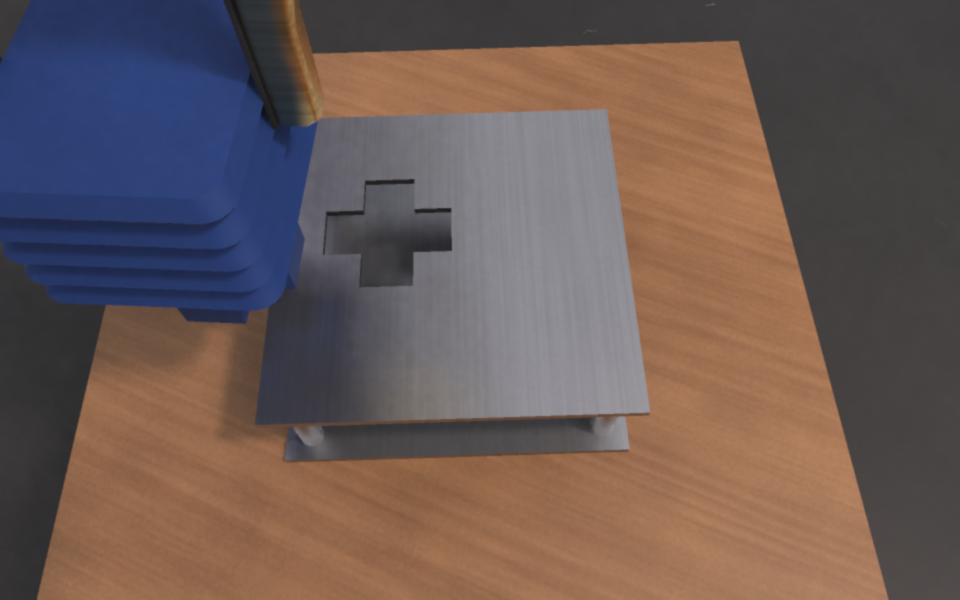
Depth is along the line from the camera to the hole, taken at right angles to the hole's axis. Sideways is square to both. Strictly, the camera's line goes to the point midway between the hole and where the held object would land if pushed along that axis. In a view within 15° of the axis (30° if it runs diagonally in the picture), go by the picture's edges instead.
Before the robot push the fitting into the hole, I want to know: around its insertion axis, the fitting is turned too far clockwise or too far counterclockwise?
Too far clockwise
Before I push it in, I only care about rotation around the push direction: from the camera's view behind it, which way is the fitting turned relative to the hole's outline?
Clockwise
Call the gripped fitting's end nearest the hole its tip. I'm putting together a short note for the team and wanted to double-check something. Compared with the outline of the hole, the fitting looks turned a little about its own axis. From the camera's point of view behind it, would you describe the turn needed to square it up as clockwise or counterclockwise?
Counterclockwise
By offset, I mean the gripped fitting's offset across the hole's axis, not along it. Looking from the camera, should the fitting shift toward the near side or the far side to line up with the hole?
Far side
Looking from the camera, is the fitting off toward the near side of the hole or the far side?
Near side
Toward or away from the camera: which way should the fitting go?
Away from the camera
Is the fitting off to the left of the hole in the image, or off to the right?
It's off to the left.
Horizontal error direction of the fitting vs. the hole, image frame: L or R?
L
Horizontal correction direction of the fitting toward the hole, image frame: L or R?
R
